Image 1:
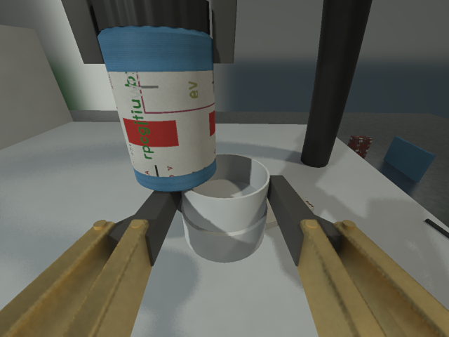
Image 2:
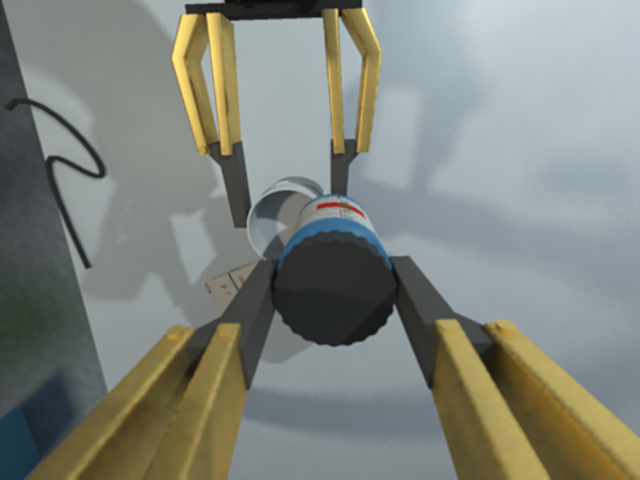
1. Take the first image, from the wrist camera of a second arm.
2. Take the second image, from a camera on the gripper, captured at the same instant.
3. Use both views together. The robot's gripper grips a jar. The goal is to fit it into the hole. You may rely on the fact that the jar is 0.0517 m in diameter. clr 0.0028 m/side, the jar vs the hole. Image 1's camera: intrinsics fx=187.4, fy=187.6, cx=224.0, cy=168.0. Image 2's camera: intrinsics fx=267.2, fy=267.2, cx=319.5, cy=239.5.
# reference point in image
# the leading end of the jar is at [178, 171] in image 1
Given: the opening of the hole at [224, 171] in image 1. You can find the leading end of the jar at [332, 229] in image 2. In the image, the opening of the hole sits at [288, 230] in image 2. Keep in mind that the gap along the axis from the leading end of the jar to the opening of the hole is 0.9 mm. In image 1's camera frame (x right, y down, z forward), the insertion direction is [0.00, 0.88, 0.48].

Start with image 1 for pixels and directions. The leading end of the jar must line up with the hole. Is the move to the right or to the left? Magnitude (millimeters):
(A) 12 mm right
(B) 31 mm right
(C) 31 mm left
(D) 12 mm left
B
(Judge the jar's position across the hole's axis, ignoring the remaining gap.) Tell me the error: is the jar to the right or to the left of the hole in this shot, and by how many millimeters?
To the left, 31 millimeters
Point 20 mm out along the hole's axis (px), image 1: [224, 144]
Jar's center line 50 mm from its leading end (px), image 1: [166, 90]
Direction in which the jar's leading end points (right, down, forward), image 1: [0.00, 0.88, 0.48]
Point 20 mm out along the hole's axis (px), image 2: [283, 240]
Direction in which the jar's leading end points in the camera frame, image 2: [0.03, -0.35, 0.94]
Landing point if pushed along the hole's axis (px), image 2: [332, 229]
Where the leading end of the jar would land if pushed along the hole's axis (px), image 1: [178, 172]
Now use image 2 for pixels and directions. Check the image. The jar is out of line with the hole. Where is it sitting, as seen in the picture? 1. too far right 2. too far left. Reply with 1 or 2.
1
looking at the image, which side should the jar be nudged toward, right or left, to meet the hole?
left
